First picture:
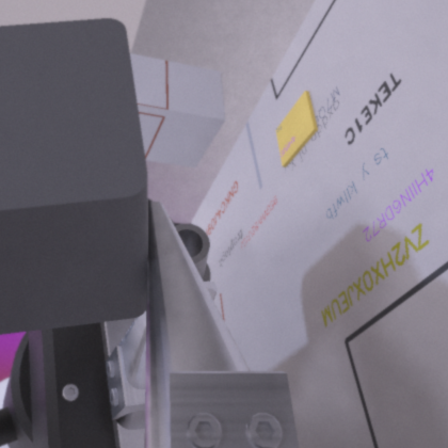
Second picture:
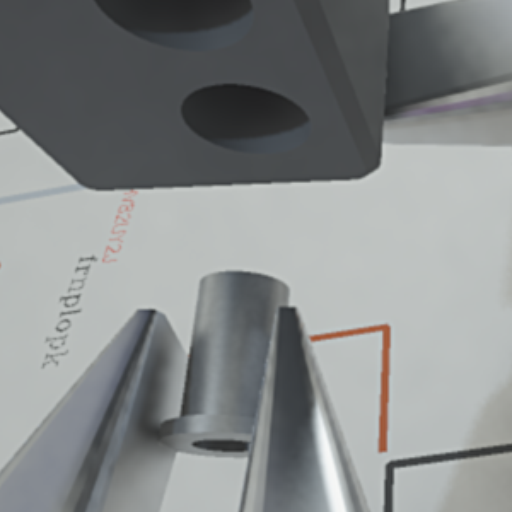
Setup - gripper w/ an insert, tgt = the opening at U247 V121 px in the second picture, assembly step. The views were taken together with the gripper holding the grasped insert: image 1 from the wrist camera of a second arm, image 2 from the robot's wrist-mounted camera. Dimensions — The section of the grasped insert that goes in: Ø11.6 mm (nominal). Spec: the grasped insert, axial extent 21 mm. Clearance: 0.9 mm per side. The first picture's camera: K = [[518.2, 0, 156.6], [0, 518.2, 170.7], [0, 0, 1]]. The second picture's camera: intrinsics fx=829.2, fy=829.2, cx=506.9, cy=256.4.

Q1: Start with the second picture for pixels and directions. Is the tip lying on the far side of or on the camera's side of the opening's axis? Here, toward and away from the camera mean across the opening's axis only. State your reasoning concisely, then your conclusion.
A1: The second picture: tip at [245, 287], opening at [247, 121]
The first picture: tip at [187, 243], opening at [77, 275]
Let g be the gap along the axis, d the offset away from the second picture's camera, and s the offset to the right in the second picture
s ≈ 2.1 mm
In the second picture it looks 21.6 mm out along the axis: 0.85 g + 0.53 d - 0.01 s = 21.6
In the first picture it looks 28.3 mm across the axis (right is positive): 0.98 d + 0.19 s = 28.3
Solving: g = 7.7 mm, d = 28.5 mm
=> Far side
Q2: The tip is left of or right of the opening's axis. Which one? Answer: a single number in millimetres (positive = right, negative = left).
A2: 2.1
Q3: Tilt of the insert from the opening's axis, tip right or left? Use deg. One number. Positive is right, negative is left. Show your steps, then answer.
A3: Tip at [245, 287]
20 mm back along its center line: [226, 439]
If it were straight, that would be at [226, 439]
The difference has a component of 0.0 px right
At about 8.57 px/mm, that's 0.0 / 8.57 = 0.0 mm
Its rear end leans asin(0.0 / 20) = 0° that way
=> 0
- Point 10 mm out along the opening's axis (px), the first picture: [82, 292]
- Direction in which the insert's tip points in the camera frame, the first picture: [0.01, -0.58, -0.82]
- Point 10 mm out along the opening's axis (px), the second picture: [236, 205]
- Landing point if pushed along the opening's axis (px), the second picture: [251, 234]
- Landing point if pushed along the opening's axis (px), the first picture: [189, 228]
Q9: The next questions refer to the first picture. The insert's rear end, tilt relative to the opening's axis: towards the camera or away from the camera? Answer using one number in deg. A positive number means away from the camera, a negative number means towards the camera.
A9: 0
